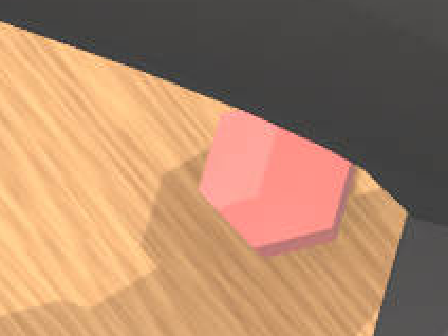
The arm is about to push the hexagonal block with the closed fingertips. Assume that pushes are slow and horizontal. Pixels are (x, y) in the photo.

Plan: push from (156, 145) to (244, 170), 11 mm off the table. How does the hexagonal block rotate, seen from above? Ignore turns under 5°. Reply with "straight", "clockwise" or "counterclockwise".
straight
